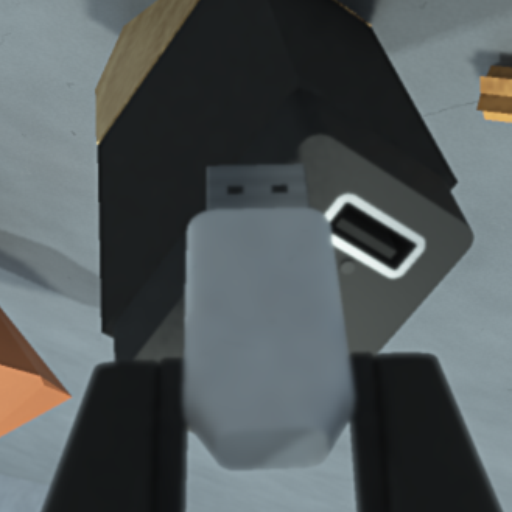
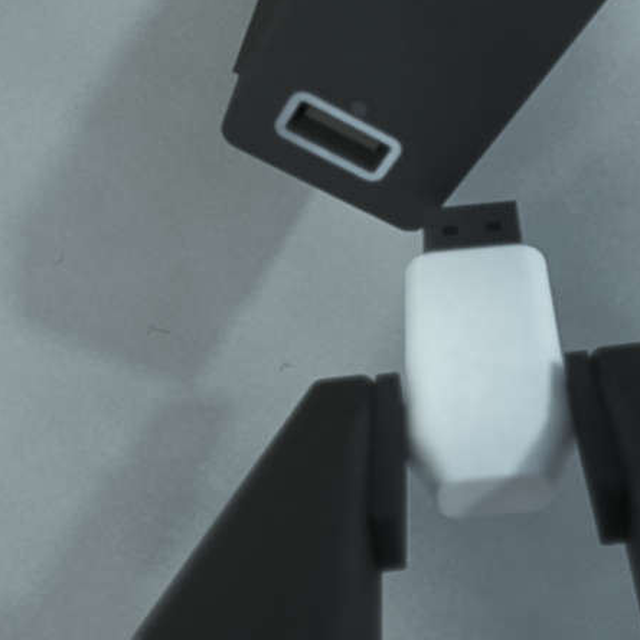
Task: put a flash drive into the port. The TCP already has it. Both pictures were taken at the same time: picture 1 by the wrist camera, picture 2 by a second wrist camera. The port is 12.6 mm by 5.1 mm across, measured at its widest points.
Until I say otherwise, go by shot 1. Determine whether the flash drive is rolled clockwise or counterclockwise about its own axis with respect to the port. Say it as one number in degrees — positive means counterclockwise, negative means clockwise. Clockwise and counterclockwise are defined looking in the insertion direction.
37
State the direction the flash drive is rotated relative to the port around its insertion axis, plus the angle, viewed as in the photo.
counterclockwise, 37°
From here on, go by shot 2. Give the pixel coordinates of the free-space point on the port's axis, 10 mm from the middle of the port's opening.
x=328, y=187
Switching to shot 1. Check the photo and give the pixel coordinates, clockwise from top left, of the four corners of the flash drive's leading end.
x=206, y=165, x=304, y=163, x=304, y=194, x=208, y=196
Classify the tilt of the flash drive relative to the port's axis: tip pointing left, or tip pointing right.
Right
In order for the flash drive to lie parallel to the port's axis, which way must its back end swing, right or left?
Right
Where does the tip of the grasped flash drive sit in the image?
x=256, y=179
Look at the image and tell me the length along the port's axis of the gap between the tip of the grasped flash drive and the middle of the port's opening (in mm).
2.9
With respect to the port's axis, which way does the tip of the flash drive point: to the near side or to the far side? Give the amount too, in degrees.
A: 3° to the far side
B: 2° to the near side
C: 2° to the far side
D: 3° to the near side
D
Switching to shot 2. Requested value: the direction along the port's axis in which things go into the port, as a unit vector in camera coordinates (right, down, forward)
[0.01, -0.68, 0.73]
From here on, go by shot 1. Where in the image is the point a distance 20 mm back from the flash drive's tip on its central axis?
x=261, y=276
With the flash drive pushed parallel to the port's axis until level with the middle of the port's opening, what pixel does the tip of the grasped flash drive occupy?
x=253, y=169
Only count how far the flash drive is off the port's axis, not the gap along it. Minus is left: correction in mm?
11.7 mm
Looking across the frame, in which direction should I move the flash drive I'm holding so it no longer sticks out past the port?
To the right.
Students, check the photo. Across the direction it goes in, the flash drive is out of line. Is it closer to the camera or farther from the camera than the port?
Closer
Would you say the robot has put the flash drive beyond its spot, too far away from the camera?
No
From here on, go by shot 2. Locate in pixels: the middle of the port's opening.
x=338, y=137
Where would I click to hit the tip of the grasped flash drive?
x=471, y=218
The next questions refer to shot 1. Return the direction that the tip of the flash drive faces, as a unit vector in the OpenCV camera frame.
[-0.09, -0.63, 0.77]
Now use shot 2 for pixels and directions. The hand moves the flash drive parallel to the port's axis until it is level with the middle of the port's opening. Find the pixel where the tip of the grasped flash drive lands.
x=471, y=204
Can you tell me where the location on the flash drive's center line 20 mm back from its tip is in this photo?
x=479, y=316
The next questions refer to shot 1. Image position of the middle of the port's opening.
x=371, y=236
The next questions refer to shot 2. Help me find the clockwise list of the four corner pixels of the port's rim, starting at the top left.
x=301, y=98, x=393, y=147, x=373, y=174, x=283, y=128
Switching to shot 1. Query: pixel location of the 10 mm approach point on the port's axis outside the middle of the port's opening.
x=387, y=276
